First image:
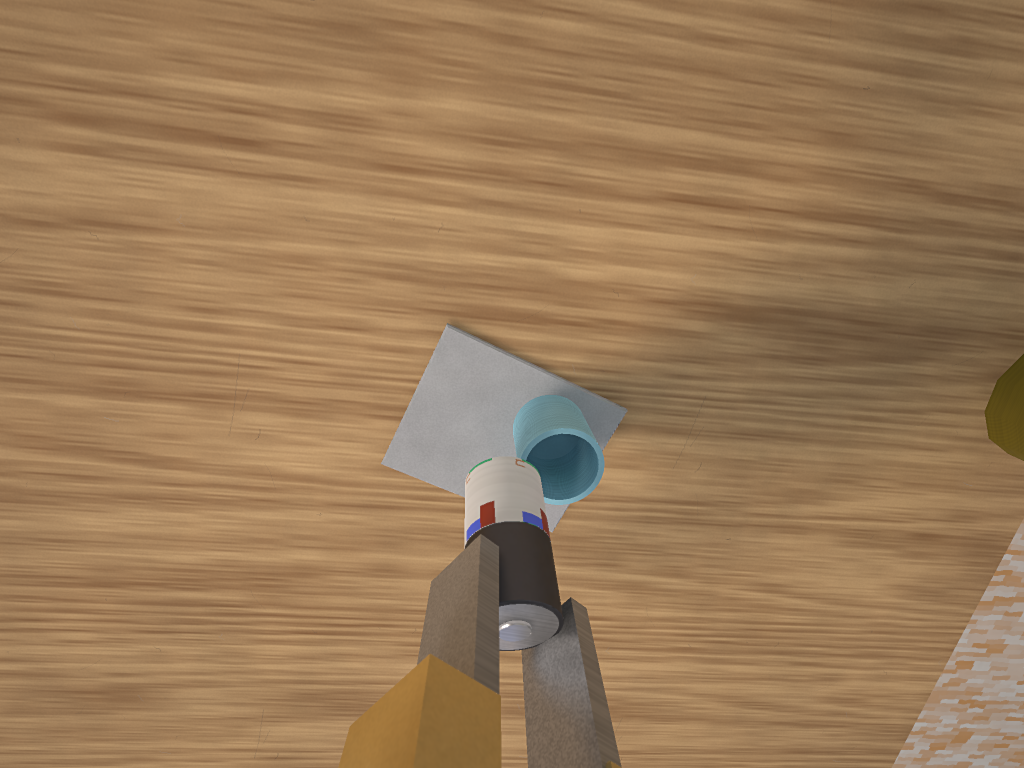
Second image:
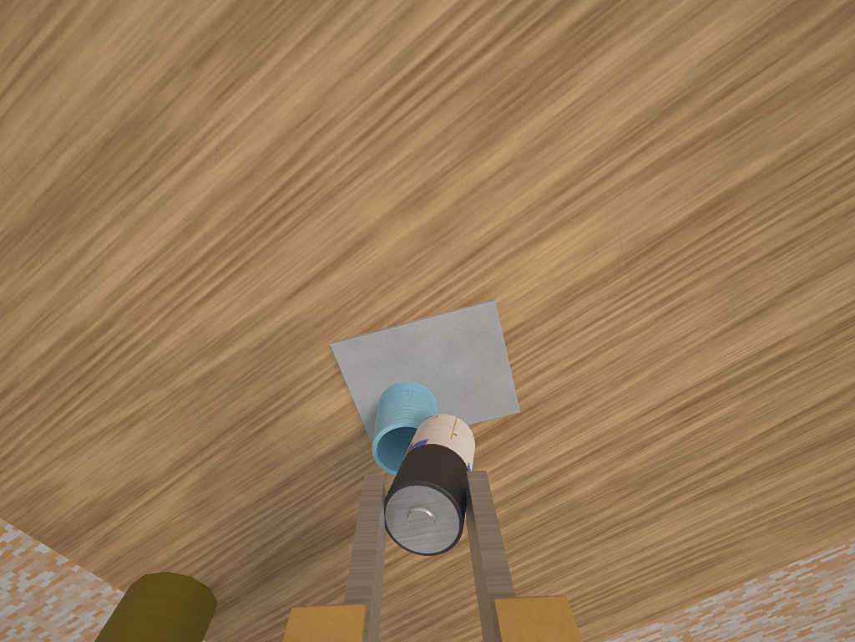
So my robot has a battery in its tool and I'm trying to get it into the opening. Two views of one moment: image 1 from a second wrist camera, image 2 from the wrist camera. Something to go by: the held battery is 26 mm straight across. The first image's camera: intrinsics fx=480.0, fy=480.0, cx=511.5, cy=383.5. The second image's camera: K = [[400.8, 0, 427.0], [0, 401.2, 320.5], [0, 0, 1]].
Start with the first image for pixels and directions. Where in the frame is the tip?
[503, 482]
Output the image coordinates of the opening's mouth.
[561, 467]
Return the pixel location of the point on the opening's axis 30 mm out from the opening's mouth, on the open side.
[577, 514]
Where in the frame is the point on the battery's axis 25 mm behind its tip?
[507, 545]
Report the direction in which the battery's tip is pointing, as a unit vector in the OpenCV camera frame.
[-0.07, -0.59, 0.80]
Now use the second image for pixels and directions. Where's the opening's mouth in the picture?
[406, 450]
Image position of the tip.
[444, 442]
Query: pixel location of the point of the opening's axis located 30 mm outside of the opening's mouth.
[404, 502]
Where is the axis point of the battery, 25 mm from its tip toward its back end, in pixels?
[435, 474]
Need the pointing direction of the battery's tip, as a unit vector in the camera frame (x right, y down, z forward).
[0.19, -0.19, 0.96]
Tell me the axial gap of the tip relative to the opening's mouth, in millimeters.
11
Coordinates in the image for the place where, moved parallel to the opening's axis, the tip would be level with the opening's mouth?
[443, 425]
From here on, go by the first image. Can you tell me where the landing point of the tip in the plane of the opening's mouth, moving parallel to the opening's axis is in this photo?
[501, 466]
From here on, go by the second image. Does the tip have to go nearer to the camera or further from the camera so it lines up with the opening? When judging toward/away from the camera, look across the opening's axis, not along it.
Further
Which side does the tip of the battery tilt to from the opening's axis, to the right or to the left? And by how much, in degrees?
12° right
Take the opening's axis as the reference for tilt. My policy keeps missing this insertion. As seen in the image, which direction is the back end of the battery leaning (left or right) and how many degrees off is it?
Left, 12 degrees
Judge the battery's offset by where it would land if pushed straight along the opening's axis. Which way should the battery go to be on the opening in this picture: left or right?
left
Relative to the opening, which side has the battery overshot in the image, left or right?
Right
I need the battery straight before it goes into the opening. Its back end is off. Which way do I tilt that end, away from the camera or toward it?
Away from the camera.
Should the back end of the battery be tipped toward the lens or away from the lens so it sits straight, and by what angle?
Away from the lens, 13°
